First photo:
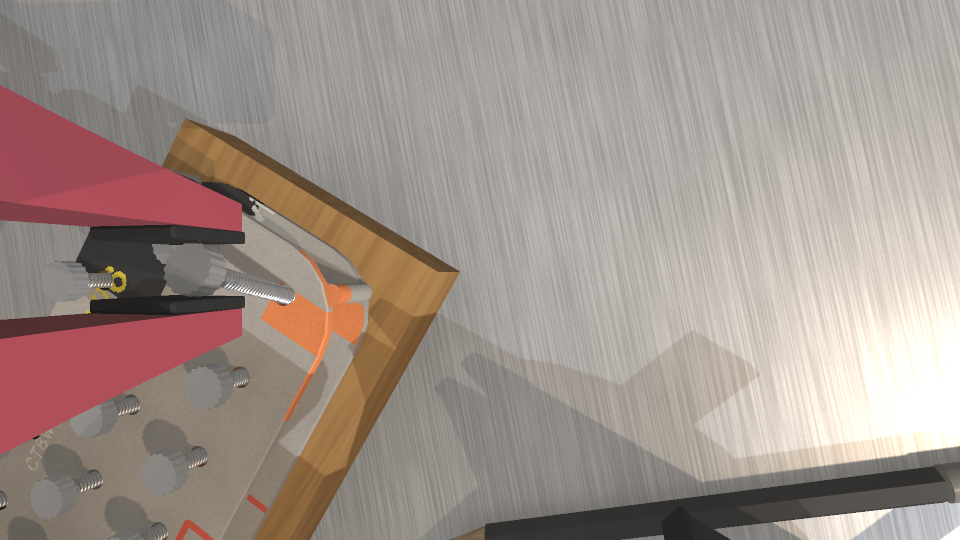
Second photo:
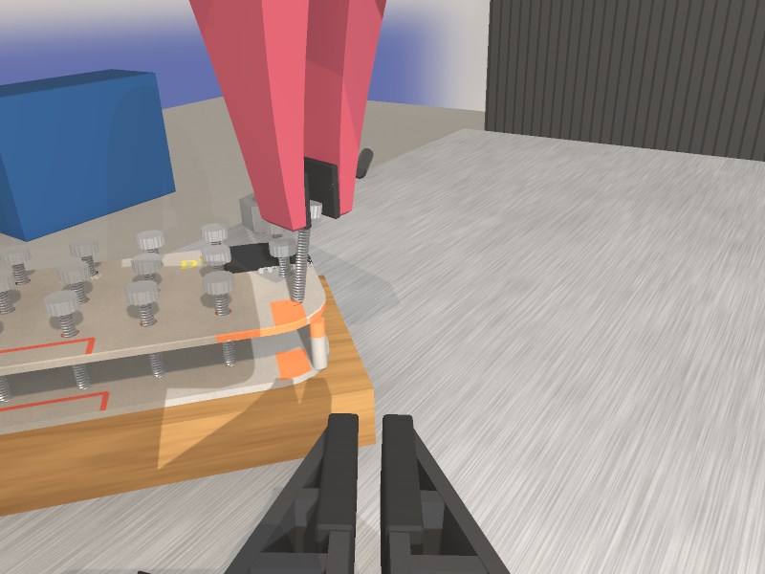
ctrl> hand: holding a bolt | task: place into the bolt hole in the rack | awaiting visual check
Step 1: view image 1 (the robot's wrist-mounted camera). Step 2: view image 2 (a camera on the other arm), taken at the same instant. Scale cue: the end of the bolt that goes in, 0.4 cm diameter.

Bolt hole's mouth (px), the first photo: (283, 294)
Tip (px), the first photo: (288, 296)
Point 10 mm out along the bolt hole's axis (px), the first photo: (256, 296)
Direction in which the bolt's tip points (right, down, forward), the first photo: [0.21, 0.20, 0.96]
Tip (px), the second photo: (298, 299)
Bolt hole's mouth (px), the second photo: (294, 301)
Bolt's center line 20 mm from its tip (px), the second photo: (303, 240)
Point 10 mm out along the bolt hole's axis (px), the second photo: (291, 274)
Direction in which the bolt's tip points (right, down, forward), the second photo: [-0.12, 0.94, 0.31]
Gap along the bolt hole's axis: 0.2 cm
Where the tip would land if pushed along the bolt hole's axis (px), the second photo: (298, 304)
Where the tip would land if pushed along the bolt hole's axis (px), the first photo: (292, 295)
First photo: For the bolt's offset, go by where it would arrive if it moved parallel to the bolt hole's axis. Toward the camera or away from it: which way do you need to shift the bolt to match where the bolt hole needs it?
Away
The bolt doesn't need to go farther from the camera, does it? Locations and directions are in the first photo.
Yes, it does.
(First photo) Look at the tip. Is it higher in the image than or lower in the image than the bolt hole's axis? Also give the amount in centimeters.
0.0 cm
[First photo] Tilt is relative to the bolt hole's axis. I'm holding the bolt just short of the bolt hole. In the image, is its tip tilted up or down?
Down
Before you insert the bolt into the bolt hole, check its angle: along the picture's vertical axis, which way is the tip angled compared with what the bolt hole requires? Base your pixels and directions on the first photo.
Down
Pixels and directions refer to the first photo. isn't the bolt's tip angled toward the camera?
no
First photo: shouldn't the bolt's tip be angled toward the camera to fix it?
yes
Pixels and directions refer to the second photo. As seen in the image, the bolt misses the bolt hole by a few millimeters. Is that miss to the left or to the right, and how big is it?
To the right, 1 mm
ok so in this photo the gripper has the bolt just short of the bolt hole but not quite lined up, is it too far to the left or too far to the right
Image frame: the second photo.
too far to the right
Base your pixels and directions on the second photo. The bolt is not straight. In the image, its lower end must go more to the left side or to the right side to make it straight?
right
